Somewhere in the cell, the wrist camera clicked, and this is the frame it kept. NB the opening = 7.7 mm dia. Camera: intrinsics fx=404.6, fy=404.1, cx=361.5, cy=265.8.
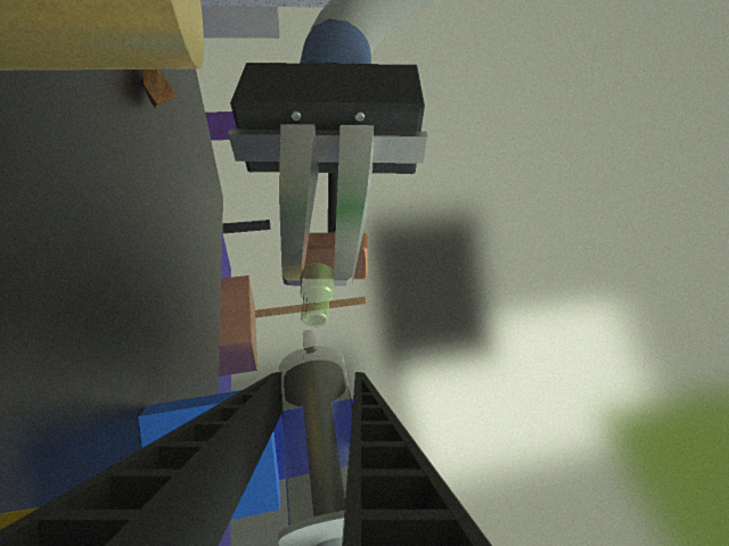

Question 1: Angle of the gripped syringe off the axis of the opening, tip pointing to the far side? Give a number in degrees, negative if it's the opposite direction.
6
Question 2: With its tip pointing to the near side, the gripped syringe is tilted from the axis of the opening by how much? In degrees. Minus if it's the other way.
-6
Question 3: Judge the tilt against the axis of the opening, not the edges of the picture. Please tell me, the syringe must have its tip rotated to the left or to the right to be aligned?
To the right.
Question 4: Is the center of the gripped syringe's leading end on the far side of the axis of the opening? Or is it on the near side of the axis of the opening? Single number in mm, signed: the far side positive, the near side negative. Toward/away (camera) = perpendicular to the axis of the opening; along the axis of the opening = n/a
-1.9
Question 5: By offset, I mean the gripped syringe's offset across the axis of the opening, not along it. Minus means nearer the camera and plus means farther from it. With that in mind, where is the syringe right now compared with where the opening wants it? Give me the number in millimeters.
-1.9 mm
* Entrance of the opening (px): (314, 320)
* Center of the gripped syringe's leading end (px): (308, 333)
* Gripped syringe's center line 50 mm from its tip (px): (325, 473)
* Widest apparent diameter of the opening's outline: 20 px
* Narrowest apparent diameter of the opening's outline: 10 px
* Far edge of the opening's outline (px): (314, 325)
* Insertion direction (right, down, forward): [0.00, -0.77, 0.63]
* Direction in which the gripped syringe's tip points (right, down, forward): [-0.19, -0.71, 0.68]
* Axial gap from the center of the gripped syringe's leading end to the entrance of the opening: 6.9 mm
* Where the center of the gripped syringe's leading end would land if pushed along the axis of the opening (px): (309, 317)
